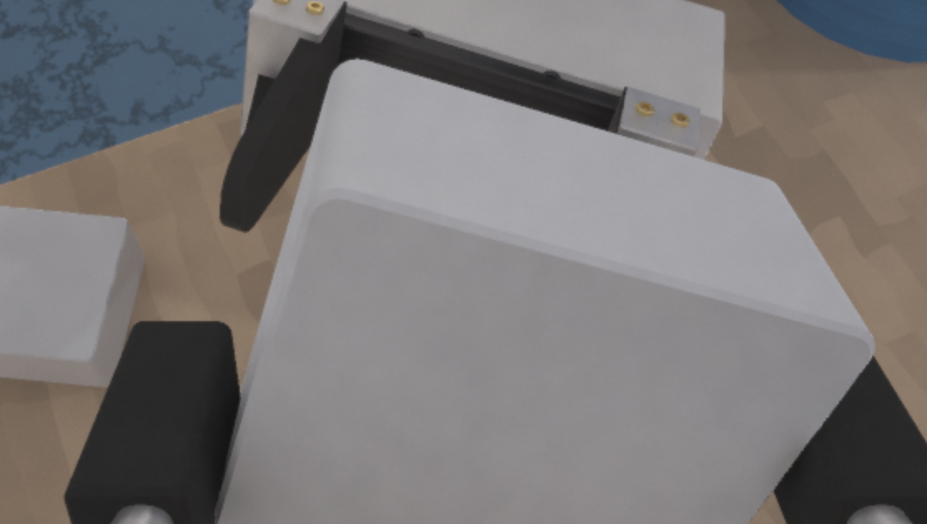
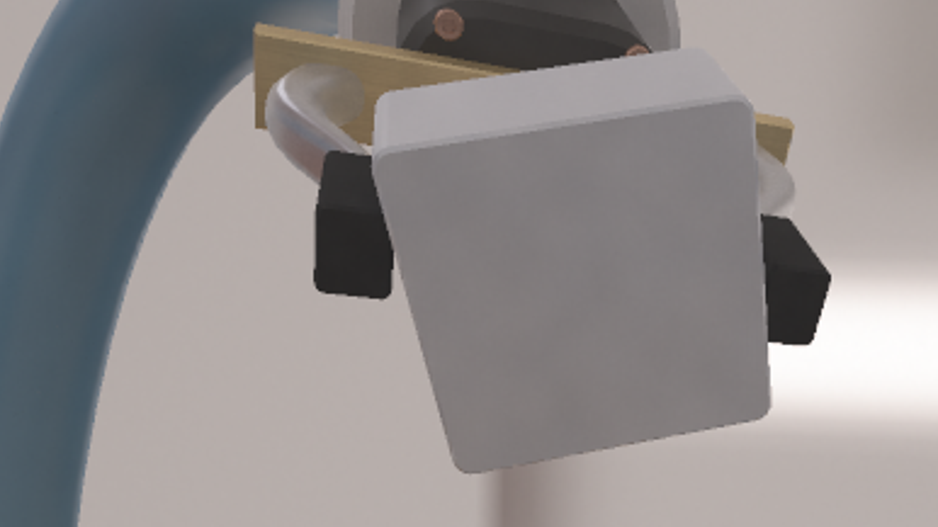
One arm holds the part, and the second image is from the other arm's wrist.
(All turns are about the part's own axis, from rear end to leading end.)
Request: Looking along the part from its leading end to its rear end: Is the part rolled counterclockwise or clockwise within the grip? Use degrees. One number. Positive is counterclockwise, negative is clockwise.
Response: 18

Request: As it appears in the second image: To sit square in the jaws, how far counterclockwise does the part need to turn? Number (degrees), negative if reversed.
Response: -18
